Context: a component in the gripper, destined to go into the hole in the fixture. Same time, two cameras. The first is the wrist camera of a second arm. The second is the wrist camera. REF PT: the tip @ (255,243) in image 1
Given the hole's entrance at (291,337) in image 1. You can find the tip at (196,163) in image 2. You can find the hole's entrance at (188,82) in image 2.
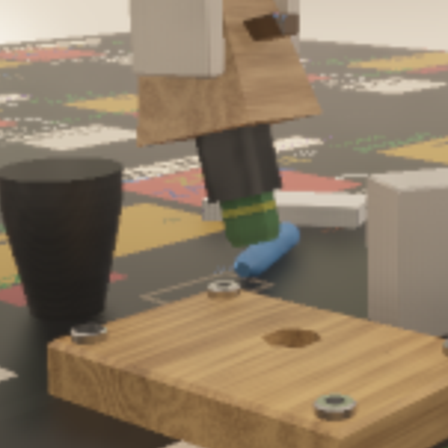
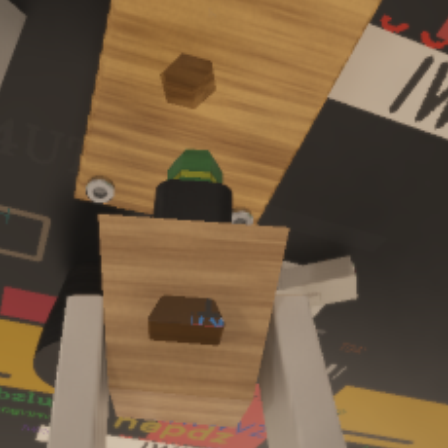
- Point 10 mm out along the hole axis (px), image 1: (290,285)
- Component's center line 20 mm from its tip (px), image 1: (234,136)
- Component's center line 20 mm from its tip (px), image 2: (189,255)
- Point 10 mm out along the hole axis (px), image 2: (191,108)
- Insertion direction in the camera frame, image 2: [0.00, -0.78, 0.63]
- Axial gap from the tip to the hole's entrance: 18 mm
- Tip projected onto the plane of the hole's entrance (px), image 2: (191,113)
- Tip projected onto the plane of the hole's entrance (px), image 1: (258,335)
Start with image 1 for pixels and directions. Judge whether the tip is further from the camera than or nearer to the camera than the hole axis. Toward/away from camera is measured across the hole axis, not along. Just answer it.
Further
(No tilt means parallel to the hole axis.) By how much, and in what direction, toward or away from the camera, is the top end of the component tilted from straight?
12° away from the camera
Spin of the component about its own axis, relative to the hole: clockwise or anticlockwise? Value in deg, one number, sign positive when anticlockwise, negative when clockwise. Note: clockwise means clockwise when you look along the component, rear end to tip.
+15
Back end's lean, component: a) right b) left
b
